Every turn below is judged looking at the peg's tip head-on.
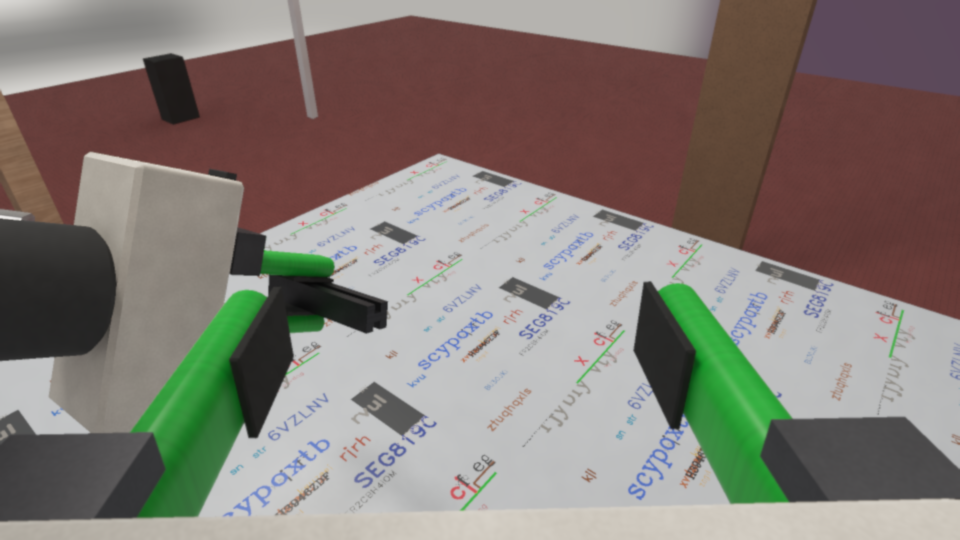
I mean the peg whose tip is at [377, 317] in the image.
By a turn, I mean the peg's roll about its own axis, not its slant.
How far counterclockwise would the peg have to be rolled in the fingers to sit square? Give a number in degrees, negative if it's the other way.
-10

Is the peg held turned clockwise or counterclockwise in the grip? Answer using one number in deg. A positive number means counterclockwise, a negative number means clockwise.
10
